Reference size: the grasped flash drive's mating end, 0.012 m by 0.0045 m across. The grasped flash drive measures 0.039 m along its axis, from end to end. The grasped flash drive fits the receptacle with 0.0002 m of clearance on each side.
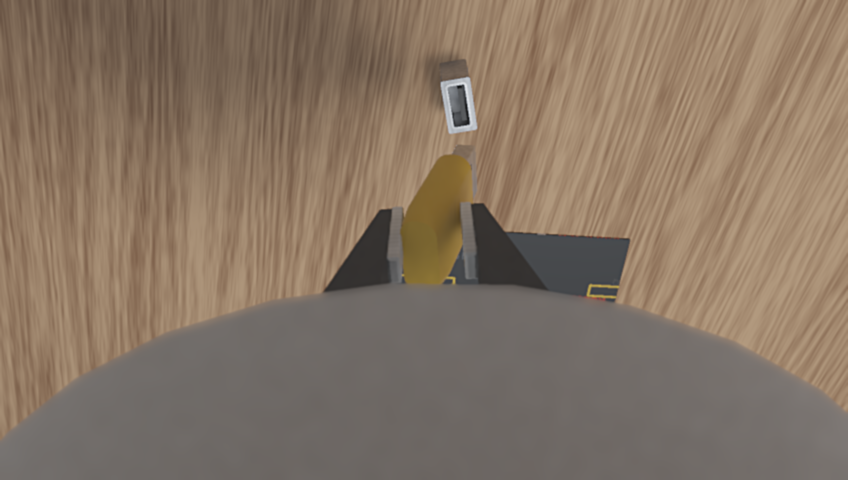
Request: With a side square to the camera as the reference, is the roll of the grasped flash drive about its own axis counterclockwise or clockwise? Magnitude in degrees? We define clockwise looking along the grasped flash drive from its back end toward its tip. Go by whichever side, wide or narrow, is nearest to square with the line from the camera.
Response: counterclockwise, 27°
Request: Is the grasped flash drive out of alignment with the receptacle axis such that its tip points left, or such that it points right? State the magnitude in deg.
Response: right, 17°
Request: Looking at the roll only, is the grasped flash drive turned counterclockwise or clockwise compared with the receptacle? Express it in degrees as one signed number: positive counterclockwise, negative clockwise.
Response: -6
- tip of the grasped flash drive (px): (467, 167)
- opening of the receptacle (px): (459, 106)
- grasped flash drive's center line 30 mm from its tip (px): (433, 233)
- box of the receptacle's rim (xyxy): [447, 83, 470, 127]
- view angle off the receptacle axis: 21°
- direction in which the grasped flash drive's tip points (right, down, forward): [0.28, -0.52, 0.81]
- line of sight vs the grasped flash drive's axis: 29°
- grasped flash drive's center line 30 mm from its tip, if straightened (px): (475, 231)
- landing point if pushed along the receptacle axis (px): (459, 106)
